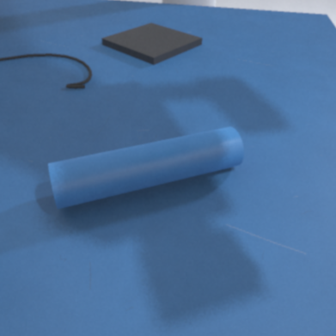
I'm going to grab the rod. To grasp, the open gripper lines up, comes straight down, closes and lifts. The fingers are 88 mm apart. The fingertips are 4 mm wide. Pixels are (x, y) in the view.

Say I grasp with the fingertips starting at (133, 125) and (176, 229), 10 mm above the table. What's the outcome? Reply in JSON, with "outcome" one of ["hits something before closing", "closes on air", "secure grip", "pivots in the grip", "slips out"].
{"outcome": "secure grip"}
